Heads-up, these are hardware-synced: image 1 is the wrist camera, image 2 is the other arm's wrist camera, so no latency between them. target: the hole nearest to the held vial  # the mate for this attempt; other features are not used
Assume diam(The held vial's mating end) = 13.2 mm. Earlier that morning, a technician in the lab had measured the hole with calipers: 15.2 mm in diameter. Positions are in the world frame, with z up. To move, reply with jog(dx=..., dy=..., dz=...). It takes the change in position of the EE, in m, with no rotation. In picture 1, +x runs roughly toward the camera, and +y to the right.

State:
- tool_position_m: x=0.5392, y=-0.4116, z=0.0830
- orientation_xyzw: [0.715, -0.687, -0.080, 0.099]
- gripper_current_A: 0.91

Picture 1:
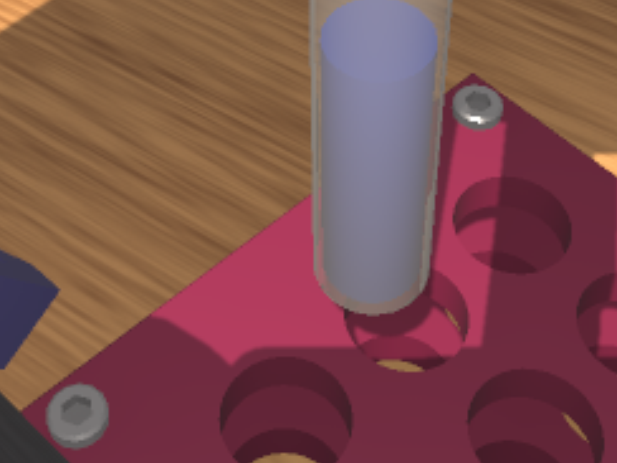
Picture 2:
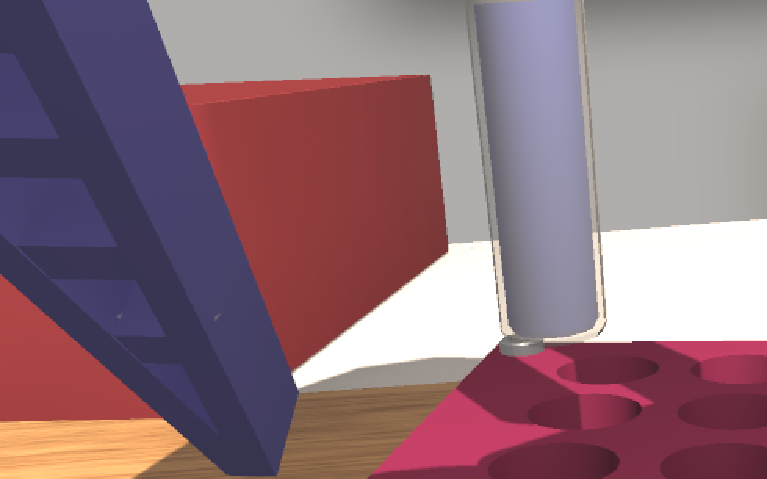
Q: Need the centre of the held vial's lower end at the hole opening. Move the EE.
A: jog(dx=-0.0017, dy=0.0048, dz=-0.0117)
